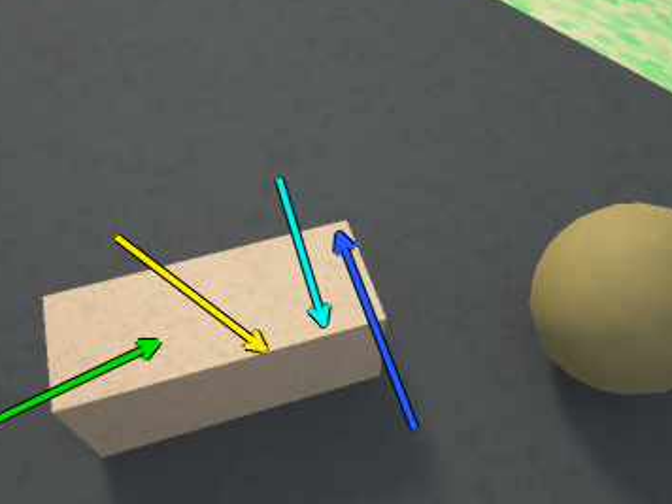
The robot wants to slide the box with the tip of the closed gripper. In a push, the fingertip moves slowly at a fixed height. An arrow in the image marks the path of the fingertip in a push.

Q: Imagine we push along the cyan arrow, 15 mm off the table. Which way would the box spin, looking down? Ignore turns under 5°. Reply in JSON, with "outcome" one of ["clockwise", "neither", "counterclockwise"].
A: {"outcome": "clockwise"}
